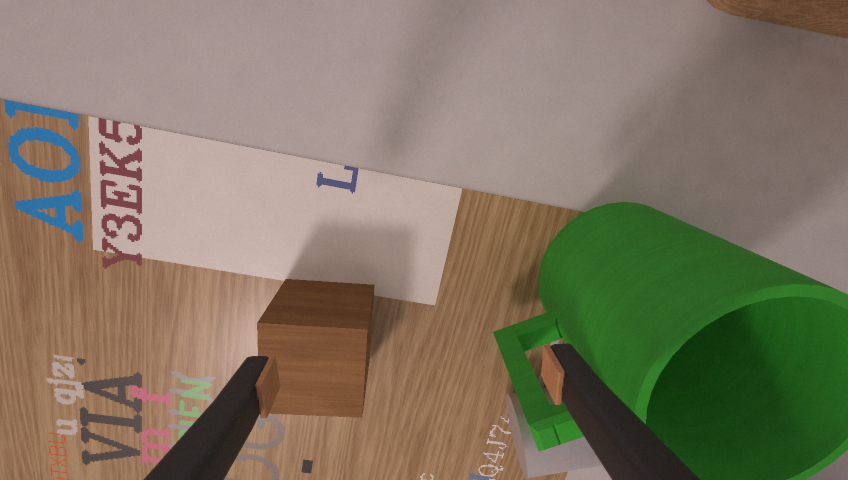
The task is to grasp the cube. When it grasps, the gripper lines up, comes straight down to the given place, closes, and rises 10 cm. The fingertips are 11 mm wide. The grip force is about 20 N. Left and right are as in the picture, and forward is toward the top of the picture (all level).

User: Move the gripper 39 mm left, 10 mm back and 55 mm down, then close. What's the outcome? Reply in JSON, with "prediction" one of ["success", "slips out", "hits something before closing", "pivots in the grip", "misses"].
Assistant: {"prediction": "success"}

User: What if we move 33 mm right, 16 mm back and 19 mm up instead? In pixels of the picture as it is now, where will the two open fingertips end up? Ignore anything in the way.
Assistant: [387, 458] and [672, 444]

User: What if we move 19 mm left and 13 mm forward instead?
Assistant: [206, 334] and [481, 324]

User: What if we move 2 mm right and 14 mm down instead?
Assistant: [294, 345] and [533, 336]

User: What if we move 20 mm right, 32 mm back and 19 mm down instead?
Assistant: [355, 411] and [569, 401]

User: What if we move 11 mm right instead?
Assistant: [313, 370] and [575, 359]

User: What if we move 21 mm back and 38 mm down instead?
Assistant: [310, 357] and [509, 349]

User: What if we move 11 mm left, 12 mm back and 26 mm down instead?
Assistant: [272, 356] and [489, 347]

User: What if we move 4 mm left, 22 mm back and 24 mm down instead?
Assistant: [292, 383] and [507, 374]
